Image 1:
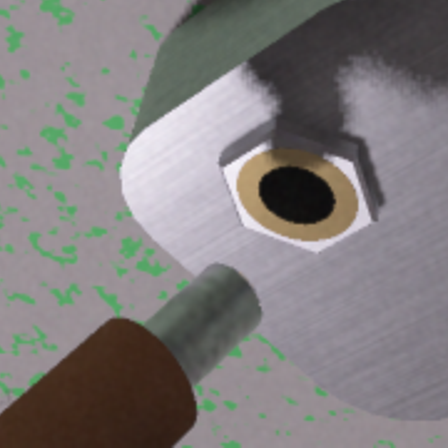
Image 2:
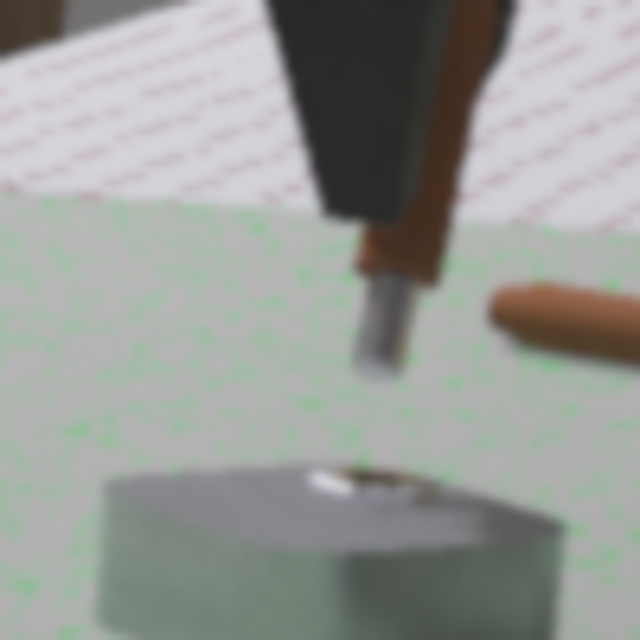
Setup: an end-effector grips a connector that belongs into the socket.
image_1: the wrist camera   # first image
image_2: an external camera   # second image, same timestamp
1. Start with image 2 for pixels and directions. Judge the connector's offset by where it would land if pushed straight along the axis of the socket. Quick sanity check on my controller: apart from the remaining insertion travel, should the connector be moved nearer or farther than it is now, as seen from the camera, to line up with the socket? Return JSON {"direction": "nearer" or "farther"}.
{"direction": "nearer"}
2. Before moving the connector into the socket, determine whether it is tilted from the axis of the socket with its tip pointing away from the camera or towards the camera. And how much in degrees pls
Towards, 27°
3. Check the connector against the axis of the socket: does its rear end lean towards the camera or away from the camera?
Away
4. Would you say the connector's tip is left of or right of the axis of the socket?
Left
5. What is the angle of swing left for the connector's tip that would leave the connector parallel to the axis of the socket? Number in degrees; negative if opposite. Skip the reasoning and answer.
-7
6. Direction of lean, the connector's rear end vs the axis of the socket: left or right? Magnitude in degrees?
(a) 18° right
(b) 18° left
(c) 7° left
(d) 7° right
d
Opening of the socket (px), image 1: x=296, y=195
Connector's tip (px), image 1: x=239, y=289
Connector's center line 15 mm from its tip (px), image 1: x=111, y=408
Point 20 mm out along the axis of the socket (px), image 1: x=263, y=401
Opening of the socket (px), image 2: x=375, y=478
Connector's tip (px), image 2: x=375, y=378
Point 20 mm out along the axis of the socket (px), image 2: x=392, y=280
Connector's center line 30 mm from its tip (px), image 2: x=433, y=100
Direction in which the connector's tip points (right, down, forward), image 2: [-0.22, 0.96, -0.17]
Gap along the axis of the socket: 10 mm
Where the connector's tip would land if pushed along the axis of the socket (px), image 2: x=367, y=471
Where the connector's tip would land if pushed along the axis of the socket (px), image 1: x=256, y=200
